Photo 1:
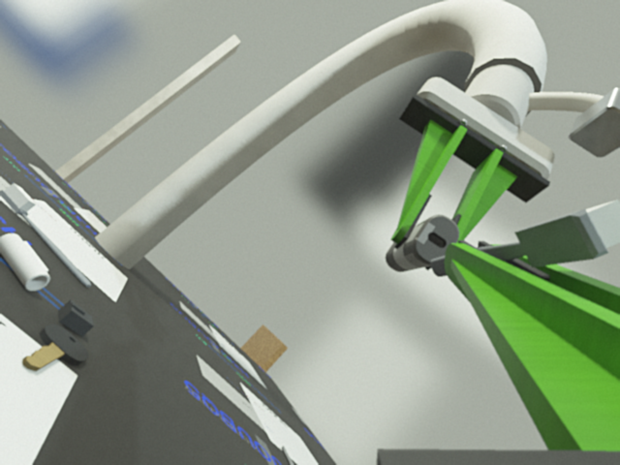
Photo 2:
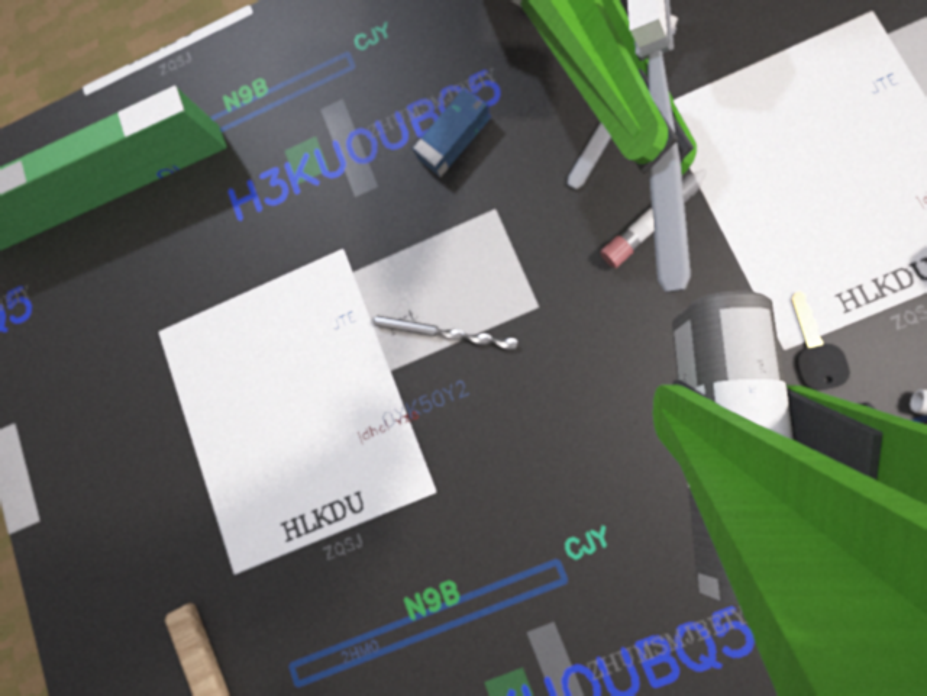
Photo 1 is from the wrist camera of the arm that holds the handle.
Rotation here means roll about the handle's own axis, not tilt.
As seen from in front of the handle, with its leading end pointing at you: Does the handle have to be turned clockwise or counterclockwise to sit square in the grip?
counterclockwise
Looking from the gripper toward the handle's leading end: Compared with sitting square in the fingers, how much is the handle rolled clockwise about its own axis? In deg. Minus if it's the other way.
-23
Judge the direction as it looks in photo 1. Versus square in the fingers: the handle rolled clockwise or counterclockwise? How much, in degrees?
23° counterclockwise
